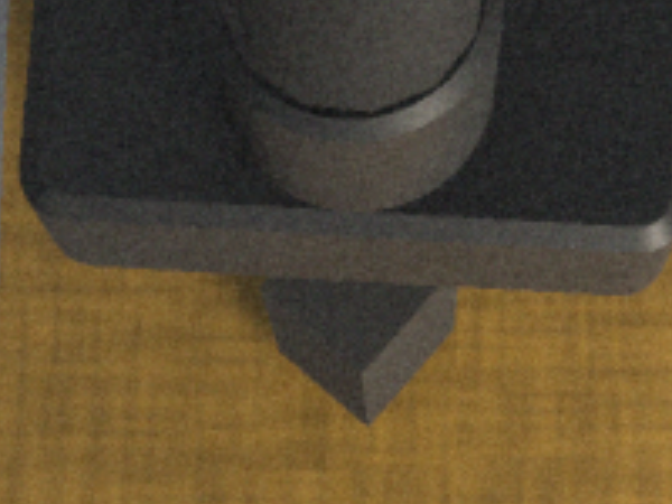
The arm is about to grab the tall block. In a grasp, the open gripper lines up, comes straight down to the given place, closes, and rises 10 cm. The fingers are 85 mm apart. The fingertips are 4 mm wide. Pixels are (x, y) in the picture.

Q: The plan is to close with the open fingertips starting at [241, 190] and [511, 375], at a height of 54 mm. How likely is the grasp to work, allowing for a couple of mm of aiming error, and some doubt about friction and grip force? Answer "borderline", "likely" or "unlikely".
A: likely
